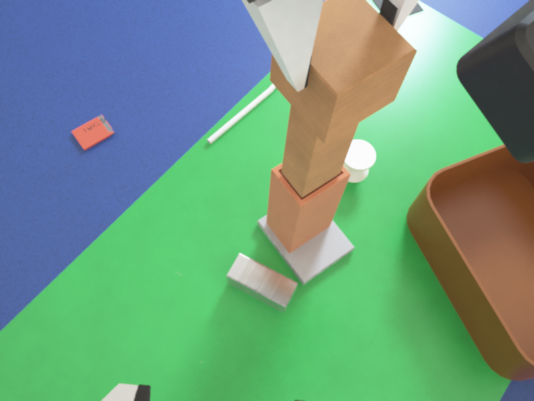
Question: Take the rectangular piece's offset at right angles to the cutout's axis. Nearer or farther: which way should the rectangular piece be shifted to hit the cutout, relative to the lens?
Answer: Farther
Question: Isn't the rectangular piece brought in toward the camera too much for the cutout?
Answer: Yes
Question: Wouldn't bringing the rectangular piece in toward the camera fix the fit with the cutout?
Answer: No
